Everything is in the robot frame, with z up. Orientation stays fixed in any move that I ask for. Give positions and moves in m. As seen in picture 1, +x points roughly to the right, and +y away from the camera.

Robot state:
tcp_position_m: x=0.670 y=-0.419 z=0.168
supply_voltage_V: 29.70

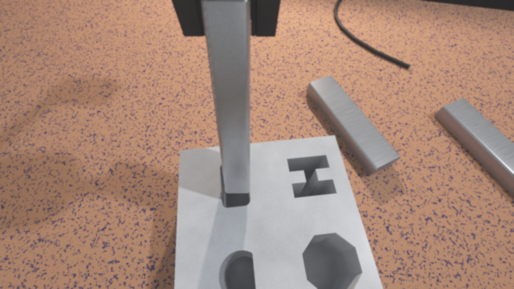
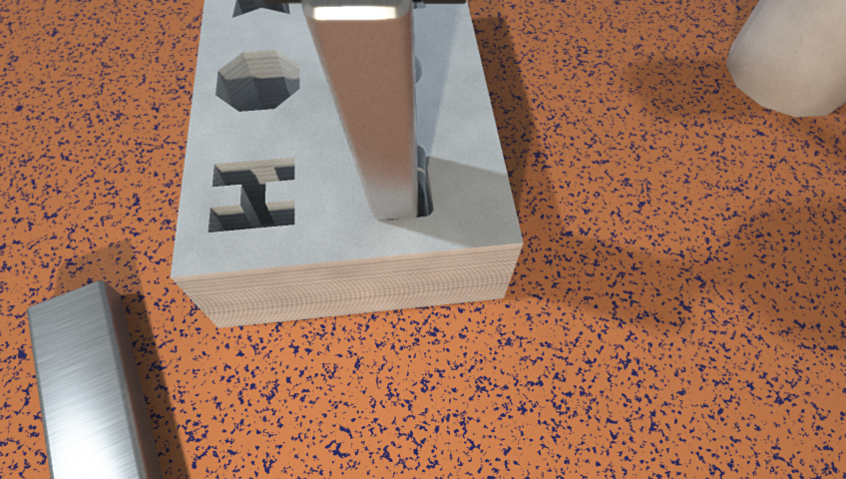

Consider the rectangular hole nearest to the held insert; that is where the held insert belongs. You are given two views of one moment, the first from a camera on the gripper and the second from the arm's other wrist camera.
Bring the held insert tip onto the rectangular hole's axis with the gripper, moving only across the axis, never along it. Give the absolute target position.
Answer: x=0.666 y=-0.423 z=0.168
